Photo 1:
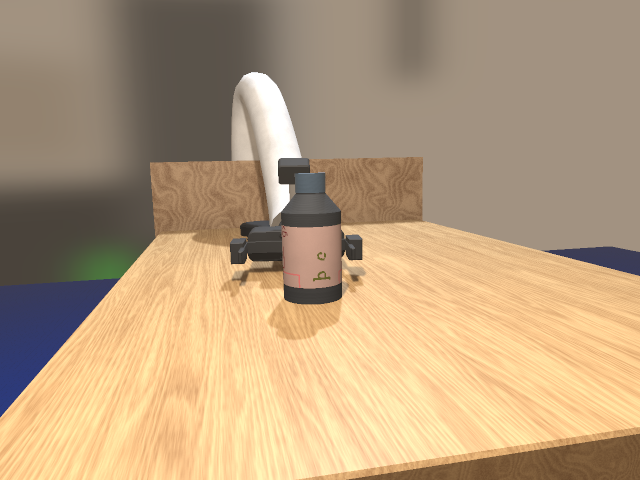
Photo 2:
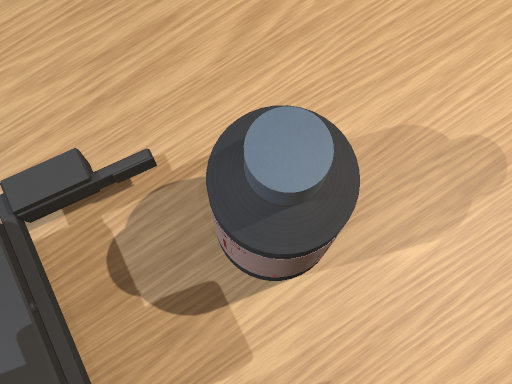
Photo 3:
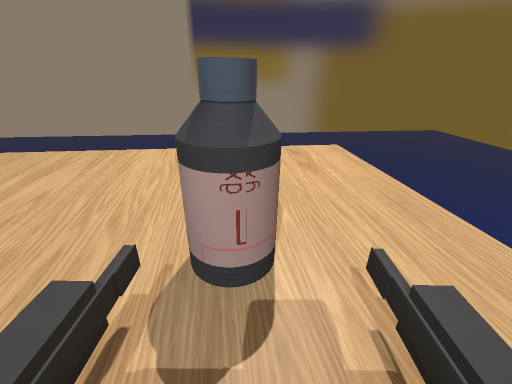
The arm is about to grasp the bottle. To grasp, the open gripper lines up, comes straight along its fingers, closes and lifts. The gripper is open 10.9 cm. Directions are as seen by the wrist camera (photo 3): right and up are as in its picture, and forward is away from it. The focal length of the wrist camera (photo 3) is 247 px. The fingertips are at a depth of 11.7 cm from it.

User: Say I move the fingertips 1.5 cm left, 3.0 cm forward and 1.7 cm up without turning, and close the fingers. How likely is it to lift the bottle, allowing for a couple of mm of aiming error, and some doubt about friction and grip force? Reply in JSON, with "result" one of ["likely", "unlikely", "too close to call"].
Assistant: {"result": "likely"}

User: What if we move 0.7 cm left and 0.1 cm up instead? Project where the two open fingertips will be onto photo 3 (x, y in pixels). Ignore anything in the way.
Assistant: (122, 253) and (353, 256)
